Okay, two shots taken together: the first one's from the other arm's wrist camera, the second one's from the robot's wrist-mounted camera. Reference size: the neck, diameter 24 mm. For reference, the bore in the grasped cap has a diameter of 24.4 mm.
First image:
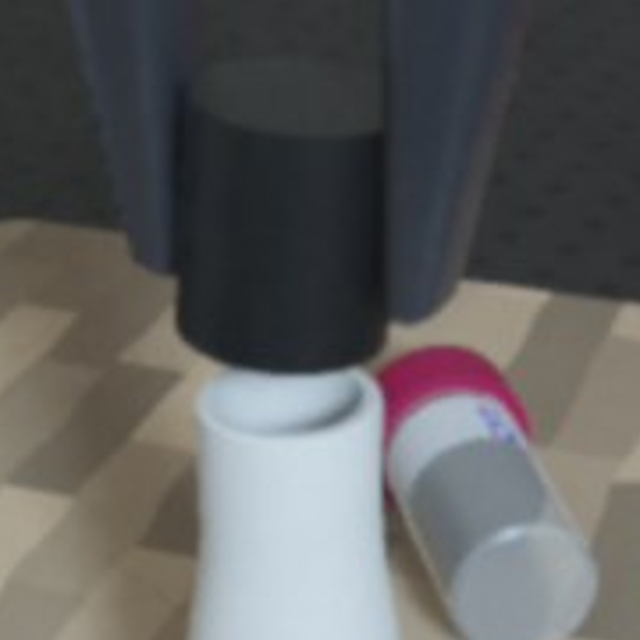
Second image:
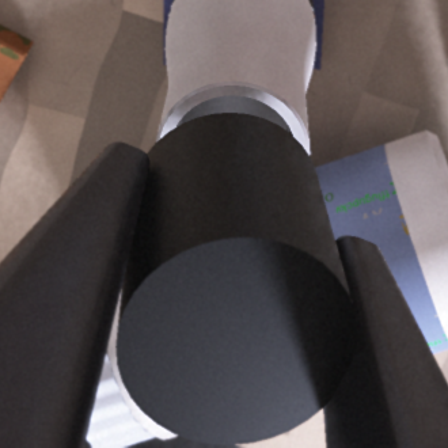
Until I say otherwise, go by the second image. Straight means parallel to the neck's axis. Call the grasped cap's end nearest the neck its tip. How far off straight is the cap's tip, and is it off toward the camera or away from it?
2°, away from the camera
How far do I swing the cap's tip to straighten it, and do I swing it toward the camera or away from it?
2°, toward the camera
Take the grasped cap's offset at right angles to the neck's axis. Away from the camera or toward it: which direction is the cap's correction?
Toward the camera.
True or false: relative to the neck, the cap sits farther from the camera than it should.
True
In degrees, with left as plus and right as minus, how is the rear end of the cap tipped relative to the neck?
-5°
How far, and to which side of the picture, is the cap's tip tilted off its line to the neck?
5° to the left
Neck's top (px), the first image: [288, 395]
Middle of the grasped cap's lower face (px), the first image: [281, 329]
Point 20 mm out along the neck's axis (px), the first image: [285, 254]
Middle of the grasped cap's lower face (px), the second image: [226, 197]
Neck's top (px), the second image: [232, 153]
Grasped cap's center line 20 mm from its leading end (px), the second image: [233, 283]
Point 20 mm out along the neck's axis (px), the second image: [227, 229]
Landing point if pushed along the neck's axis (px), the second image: [229, 161]
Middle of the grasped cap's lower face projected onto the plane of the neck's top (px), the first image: [283, 400]
